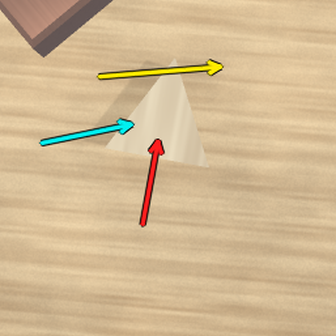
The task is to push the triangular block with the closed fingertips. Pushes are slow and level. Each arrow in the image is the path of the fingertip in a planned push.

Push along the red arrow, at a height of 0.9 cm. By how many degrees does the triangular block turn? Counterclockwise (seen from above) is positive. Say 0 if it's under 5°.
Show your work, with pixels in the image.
The push goes from (142, 224) to (157, 141).
In the image, it goes mostly up.
The center of mass is at (161, 124).
The push's line passes through the center of mass.
Pushing up, through the center of mass, slides it with almost no turn.
Answer: 0
